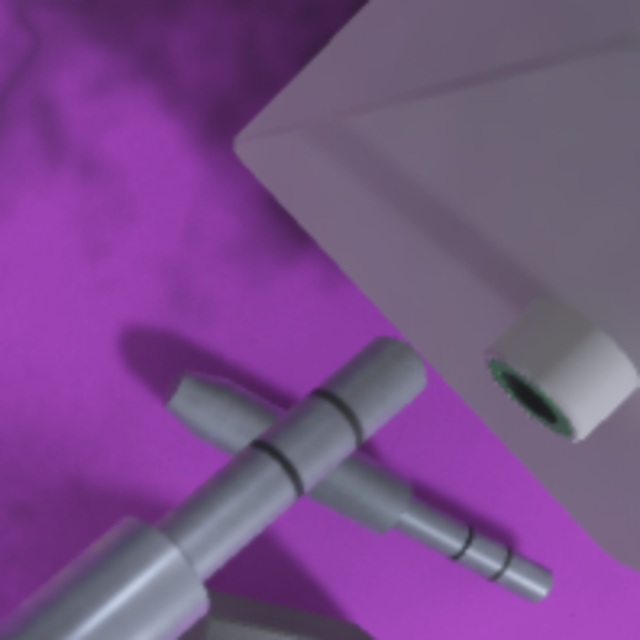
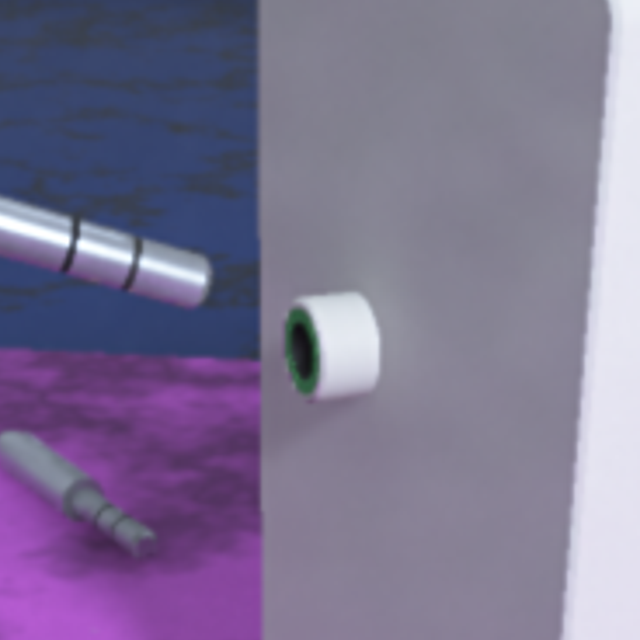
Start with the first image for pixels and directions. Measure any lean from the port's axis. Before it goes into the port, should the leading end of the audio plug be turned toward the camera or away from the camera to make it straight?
toward
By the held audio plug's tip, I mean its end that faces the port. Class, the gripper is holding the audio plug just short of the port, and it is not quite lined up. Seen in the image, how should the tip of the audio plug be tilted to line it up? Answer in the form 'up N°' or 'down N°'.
up 2.4°
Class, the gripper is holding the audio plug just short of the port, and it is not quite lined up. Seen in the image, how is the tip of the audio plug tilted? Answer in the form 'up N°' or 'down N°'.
down 2.4°
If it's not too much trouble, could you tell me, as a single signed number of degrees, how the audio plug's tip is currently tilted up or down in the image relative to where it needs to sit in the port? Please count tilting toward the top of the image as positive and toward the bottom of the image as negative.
-2.4°
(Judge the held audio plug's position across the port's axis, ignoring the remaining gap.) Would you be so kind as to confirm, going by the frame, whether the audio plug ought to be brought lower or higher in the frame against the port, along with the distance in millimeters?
Lower, 10.4 mm
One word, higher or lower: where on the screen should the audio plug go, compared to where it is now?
lower
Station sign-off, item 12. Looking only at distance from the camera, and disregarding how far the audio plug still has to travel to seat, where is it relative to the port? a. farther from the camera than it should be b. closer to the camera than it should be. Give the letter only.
b
